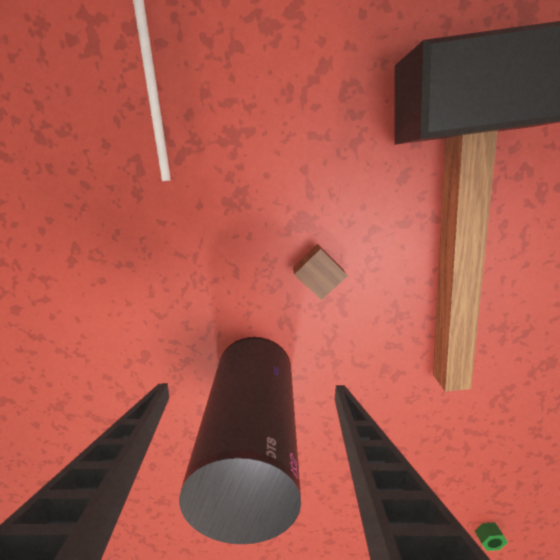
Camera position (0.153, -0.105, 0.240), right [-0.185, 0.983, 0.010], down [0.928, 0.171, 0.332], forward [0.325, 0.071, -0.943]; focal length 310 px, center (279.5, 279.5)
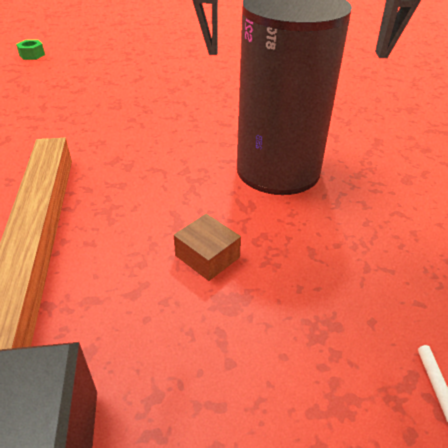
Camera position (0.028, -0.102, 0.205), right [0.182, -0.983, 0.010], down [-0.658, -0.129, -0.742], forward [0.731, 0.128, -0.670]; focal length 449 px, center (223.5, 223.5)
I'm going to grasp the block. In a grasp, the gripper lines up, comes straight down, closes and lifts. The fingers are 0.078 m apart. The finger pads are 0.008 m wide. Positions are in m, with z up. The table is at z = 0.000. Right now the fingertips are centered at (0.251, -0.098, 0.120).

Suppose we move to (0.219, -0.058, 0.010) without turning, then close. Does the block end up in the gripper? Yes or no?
Yes

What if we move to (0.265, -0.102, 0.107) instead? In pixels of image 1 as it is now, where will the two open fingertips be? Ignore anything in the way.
(167, 394) and (316, 396)

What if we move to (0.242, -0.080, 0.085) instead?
(222, 340) and (359, 342)

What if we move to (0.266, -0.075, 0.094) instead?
(223, 386) and (360, 388)

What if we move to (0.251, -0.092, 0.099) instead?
(194, 366) and (340, 367)

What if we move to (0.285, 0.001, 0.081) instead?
(340, 415) and (459, 416)

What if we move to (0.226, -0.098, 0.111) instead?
(178, 334) and (344, 336)

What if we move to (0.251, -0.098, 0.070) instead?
(194, 337) and (320, 338)

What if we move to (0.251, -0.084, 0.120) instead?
(200, 395) and (365, 396)
